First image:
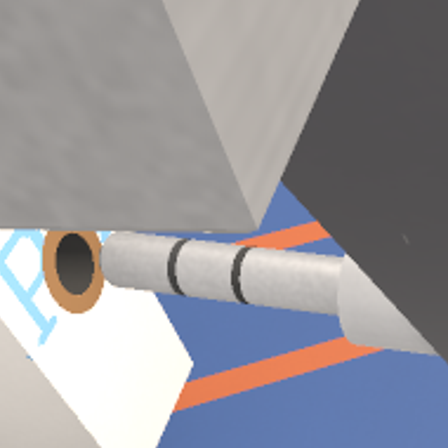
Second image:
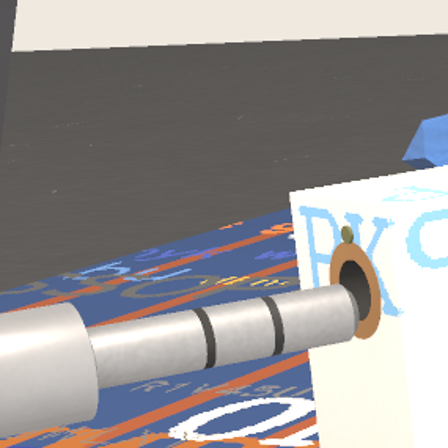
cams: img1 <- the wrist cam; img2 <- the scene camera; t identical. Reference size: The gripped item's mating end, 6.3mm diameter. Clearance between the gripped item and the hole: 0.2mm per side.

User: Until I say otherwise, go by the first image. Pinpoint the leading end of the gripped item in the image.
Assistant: (111, 258)
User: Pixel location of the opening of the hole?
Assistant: (75, 264)
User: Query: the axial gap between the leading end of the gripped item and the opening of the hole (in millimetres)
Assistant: 2.4 mm
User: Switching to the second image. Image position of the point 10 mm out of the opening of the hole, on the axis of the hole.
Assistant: (274, 306)
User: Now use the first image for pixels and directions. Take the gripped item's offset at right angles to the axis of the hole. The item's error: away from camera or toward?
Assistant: Away from the camera.
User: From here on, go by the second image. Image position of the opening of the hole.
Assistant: (355, 290)
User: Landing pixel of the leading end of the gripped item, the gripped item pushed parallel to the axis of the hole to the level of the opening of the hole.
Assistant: (369, 307)
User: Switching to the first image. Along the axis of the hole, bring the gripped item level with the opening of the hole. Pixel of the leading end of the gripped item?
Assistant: (92, 257)
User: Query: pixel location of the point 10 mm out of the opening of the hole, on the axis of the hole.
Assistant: (162, 266)
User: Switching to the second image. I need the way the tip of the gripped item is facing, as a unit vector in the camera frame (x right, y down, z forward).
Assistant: [0.85, -0.19, 0.50]
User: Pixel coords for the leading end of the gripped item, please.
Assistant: (351, 311)
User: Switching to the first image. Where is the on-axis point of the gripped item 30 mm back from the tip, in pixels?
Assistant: (361, 289)
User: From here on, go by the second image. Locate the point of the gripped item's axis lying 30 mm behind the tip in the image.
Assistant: (78, 361)
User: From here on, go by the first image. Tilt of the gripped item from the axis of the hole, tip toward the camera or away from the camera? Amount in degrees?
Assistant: away, 5°
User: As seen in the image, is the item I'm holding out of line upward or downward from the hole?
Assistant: upward
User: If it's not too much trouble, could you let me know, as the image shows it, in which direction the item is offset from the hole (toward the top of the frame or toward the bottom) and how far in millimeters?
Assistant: Toward the top of the frame, 0.7 mm
